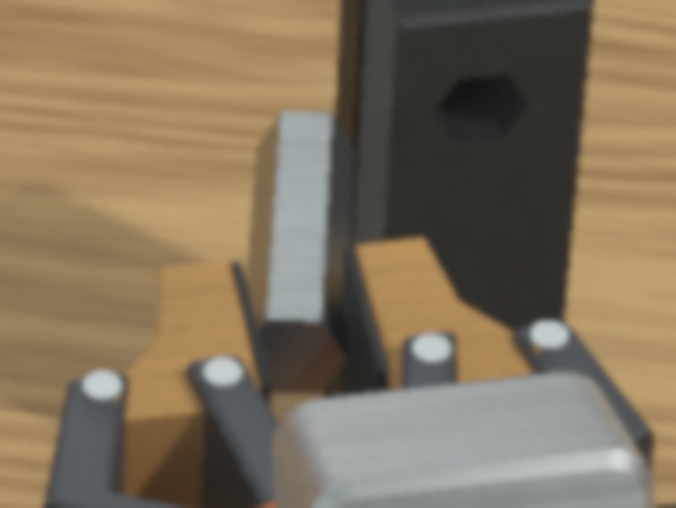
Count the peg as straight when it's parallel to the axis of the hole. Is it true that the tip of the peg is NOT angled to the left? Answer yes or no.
yes
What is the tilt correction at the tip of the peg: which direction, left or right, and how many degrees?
Left, 10.1°
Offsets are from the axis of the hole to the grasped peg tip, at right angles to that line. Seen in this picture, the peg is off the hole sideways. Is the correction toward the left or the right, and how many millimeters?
Toward the right, 24 mm
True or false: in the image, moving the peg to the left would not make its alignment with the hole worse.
False
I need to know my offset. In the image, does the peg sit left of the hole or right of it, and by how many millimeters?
Left of it, 24 mm
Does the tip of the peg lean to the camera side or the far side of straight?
It leans to the far side, by 12.4°.
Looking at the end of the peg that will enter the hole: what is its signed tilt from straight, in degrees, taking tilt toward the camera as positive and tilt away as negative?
-12.4°
